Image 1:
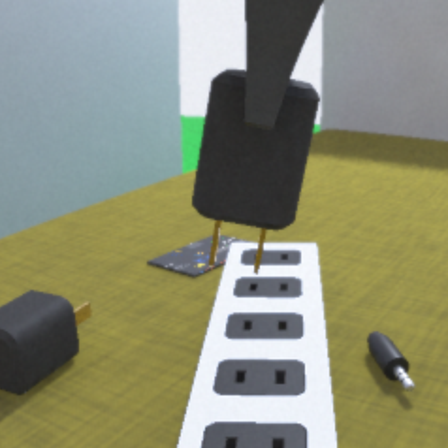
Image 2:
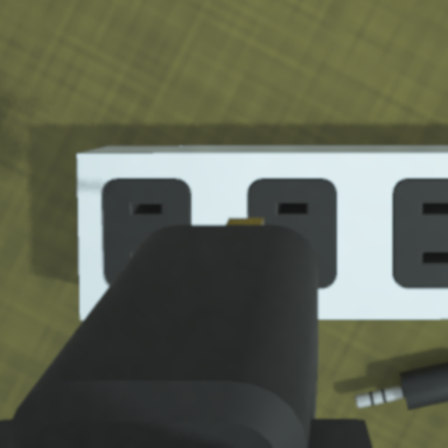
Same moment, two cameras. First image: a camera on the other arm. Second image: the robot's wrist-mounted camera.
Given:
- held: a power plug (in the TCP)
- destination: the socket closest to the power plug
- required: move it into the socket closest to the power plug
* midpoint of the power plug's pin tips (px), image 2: (247, 252)
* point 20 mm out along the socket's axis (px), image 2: (285, 257)

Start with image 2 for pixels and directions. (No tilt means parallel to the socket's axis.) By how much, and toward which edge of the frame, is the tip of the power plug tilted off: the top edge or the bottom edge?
11° toward the top edge

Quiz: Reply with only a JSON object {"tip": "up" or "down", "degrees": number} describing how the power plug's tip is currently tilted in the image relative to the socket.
{"tip": "up", "degrees": 11}

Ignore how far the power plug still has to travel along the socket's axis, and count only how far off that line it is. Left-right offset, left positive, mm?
5.3 mm
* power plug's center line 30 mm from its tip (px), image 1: (252, 164)
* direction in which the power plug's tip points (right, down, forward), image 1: [-0.20, 0.90, 0.38]
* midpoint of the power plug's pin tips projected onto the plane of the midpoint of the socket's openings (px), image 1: (238, 385)
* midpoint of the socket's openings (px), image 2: (292, 233)
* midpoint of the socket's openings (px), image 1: (260, 376)
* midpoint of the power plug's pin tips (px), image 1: (234, 266)
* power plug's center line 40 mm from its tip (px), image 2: (193, 416)
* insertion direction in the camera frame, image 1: [-0.01, 0.92, 0.39]
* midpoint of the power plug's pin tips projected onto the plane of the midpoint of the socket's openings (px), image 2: (271, 208)

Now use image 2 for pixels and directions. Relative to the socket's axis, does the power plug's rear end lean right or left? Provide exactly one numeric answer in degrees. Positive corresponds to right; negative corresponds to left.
0

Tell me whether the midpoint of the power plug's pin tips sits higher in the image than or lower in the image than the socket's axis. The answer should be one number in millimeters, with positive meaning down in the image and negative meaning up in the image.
-6.5

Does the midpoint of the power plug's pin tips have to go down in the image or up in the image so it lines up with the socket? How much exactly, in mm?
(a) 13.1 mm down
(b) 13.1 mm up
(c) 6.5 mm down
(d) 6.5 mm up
c

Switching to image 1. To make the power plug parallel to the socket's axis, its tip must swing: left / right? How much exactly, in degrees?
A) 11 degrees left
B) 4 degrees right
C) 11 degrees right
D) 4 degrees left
C

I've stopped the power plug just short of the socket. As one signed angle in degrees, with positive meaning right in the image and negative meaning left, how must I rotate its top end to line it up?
-11°
